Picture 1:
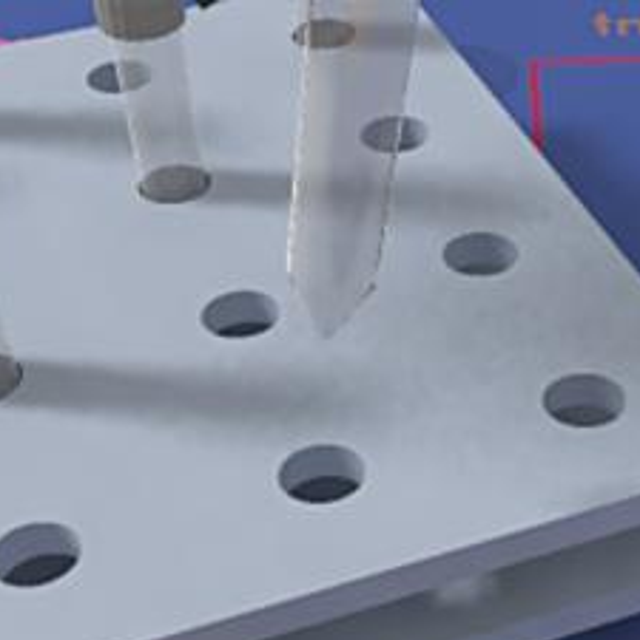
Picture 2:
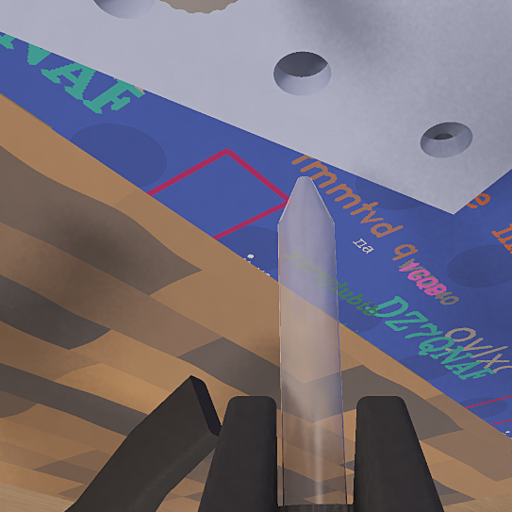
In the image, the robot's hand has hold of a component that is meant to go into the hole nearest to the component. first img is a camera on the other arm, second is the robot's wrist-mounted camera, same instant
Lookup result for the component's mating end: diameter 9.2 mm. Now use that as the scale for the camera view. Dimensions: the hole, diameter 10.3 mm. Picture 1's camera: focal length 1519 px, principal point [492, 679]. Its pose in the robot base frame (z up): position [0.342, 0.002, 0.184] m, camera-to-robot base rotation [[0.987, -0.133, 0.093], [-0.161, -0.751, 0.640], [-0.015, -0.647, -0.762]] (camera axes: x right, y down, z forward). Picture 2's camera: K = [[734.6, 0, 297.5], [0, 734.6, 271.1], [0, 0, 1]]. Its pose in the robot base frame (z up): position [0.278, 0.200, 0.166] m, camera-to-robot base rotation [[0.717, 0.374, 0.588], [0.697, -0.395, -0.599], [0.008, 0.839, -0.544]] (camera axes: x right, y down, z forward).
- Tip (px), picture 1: [326, 330]
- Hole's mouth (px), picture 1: [322, 473]
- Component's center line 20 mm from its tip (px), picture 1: [344, 175]
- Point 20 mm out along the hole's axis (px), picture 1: [303, 332]
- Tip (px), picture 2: [304, 179]
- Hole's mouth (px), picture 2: [302, 74]
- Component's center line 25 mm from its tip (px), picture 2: [309, 324]
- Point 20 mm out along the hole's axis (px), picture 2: [303, 159]
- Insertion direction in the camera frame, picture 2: [-0.01, -0.84, 0.54]
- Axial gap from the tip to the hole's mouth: 22 mm
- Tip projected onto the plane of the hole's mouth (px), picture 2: [303, 88]
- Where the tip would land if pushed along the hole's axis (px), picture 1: [344, 484]

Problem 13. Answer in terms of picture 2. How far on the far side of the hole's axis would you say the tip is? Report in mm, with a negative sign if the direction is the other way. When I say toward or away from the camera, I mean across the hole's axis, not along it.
3

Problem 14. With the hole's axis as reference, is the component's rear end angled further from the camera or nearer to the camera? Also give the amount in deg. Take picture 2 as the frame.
13 degrees further

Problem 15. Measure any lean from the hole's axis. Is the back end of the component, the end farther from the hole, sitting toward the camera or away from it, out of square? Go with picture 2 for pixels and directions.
Away from it

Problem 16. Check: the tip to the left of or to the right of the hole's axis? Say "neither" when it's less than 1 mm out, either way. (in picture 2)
neither

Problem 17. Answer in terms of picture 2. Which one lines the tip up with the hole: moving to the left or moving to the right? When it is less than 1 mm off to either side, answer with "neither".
neither

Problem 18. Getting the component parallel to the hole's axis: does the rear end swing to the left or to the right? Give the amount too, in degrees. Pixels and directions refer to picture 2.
1 degree left

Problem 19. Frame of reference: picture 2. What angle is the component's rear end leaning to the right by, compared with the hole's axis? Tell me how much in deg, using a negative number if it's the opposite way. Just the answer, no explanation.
1

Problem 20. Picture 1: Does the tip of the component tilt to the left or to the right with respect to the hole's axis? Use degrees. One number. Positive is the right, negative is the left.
-10
